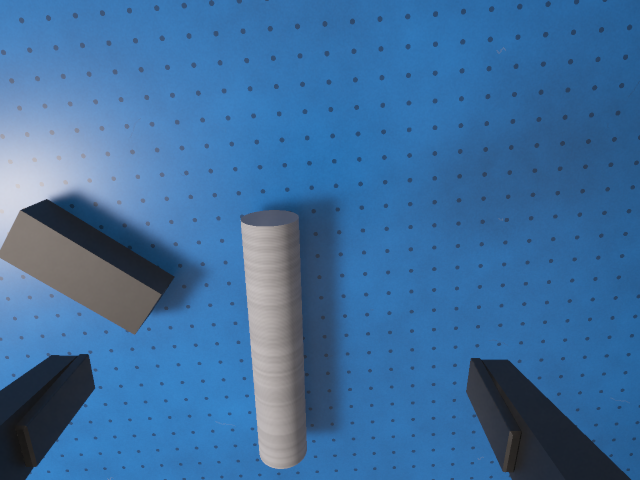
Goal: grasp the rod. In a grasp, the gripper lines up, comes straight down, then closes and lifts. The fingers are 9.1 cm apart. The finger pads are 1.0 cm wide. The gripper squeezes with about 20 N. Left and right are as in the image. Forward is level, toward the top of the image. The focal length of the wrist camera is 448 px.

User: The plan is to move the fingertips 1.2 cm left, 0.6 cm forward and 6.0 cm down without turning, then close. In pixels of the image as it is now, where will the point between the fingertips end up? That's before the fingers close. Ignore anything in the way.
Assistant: (261, 258)

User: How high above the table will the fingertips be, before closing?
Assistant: 3.1 cm

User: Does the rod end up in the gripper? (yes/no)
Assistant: no

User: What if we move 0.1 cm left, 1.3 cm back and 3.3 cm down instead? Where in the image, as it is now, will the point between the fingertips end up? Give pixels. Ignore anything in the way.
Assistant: (288, 344)

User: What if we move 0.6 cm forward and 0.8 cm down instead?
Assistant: (282, 333)
